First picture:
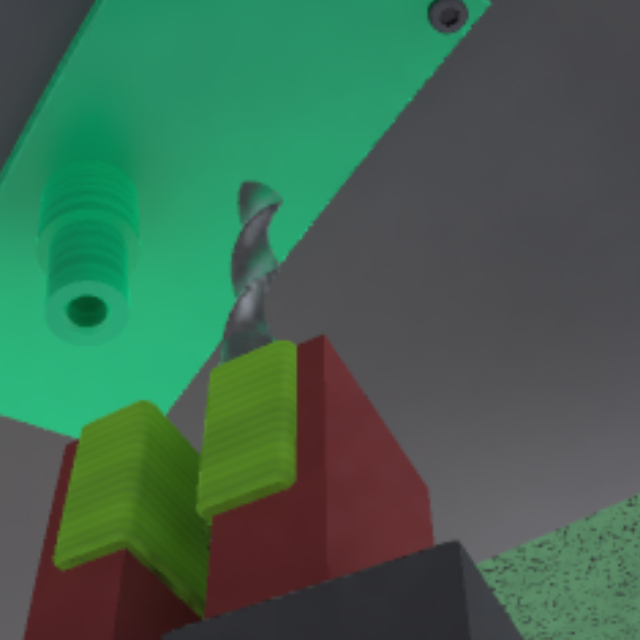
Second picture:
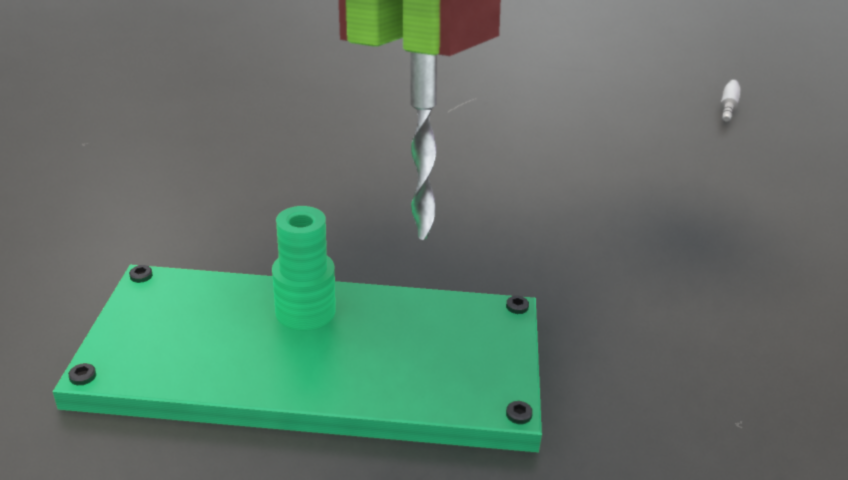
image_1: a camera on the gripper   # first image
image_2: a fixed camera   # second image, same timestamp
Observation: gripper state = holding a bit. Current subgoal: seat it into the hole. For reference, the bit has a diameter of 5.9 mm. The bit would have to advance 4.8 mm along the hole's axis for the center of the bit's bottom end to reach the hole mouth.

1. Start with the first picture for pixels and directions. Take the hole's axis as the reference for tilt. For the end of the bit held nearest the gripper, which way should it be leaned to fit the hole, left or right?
right

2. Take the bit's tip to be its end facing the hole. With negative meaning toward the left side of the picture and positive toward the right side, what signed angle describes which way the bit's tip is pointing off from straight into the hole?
+9°

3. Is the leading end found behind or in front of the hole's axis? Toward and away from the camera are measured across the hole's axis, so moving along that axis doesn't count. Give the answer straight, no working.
in front

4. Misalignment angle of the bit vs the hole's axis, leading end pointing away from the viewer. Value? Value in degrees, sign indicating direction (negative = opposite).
2

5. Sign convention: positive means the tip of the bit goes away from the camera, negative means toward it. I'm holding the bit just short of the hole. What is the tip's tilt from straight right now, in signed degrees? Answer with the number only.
2
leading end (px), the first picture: (261, 192)
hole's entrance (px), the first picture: (86, 314)
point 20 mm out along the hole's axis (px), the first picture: (86, 410)
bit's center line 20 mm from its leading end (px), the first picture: (254, 280)
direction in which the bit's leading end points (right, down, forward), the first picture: [0.00, -0.75, 0.67]
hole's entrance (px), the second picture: (300, 219)
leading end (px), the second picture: (423, 234)
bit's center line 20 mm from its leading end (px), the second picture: (423, 157)
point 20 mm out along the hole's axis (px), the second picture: (297, 151)
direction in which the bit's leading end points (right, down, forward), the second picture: [0.00, 0.90, 0.44]
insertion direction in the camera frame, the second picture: [-0.04, 0.82, 0.57]
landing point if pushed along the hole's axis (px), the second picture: (422, 250)
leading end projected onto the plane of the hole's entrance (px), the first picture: (257, 173)
